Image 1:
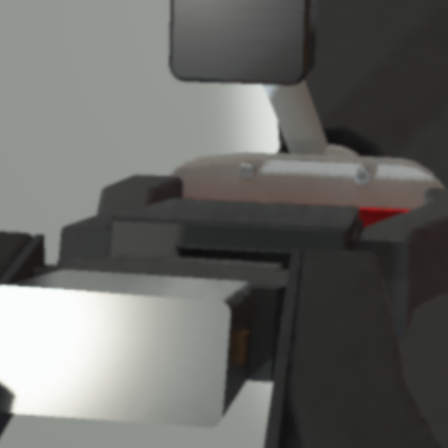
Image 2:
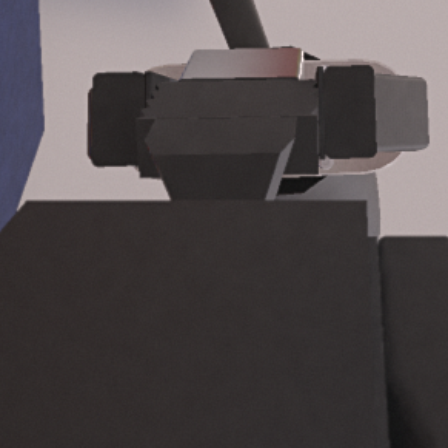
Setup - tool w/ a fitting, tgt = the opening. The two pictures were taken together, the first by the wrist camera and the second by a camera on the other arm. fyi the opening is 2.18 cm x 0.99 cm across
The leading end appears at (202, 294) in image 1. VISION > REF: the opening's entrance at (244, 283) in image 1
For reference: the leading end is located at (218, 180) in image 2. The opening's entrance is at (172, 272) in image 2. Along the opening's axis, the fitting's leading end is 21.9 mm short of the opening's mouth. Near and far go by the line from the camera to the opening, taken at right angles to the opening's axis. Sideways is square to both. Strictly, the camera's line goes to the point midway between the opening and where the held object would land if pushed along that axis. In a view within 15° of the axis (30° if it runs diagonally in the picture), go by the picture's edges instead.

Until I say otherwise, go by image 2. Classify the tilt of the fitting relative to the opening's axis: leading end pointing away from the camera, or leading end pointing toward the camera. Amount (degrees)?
away, 2°
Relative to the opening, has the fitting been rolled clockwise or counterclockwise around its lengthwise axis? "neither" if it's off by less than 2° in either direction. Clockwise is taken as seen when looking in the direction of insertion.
neither
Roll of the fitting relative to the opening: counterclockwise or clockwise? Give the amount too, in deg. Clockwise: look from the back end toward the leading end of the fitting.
clockwise, 1°
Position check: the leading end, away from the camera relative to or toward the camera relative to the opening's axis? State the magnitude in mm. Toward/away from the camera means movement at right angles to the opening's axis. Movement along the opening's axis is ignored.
toward, 2.6 mm
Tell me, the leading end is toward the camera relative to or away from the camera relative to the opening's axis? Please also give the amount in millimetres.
toward, 2.6 mm
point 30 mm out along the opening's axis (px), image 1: (204, 323)
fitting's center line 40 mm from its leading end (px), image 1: (116, 347)
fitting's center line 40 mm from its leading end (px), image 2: (246, 81)
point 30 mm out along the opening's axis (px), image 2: (212, 170)
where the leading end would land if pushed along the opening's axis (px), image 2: (189, 257)
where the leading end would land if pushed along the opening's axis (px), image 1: (232, 270)
